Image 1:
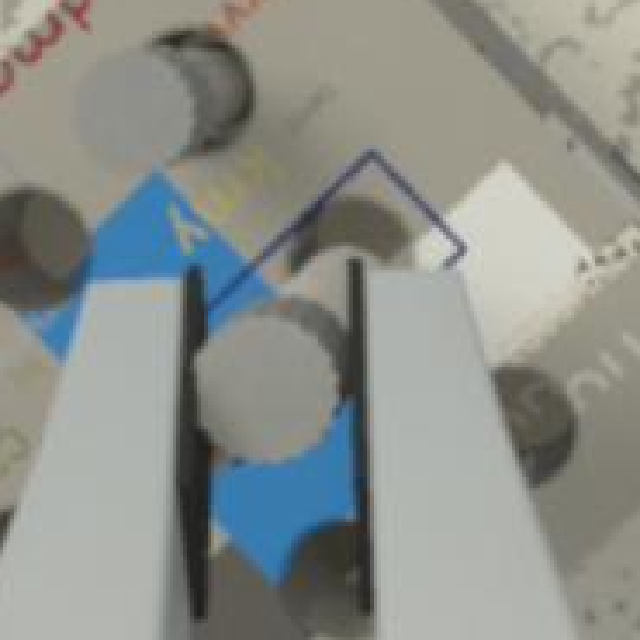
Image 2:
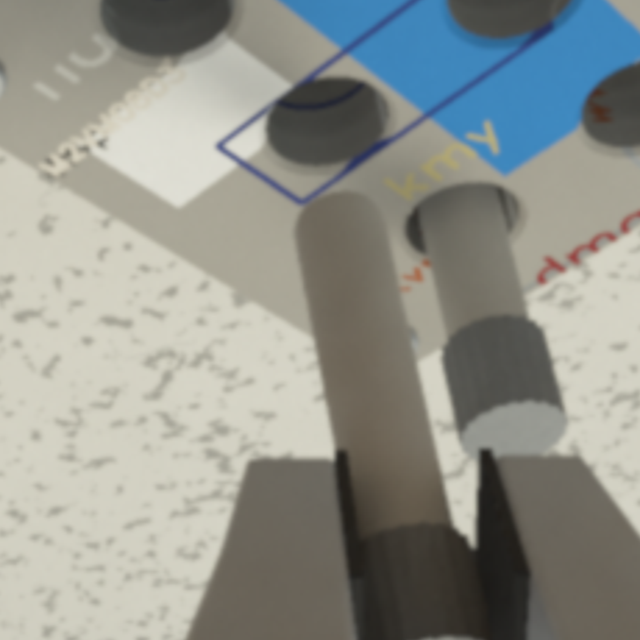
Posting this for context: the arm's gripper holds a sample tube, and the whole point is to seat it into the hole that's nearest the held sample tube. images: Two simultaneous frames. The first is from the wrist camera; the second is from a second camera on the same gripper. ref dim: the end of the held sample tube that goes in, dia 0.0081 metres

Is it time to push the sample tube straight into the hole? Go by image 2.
Yes. It's lined up and straight, so slide it straight in.
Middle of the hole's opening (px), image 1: (351,263)
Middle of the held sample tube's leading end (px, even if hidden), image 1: (347,291)
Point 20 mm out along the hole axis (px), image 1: (323,295)
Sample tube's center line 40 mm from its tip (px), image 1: (275,375)
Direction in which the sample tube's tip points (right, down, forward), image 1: [0.14, -0.14, 0.98]
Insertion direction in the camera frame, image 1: [0.13, -0.14, 0.98]
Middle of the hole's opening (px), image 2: (327,127)
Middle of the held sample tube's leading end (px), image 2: (337,219)
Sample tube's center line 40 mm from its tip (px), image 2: (419,612)
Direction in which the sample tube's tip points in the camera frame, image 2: [-0.12, -0.84, 0.53]
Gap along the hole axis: 11.9 mm
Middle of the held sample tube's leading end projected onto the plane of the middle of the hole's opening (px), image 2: (317,121)
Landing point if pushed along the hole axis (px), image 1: (362,272)
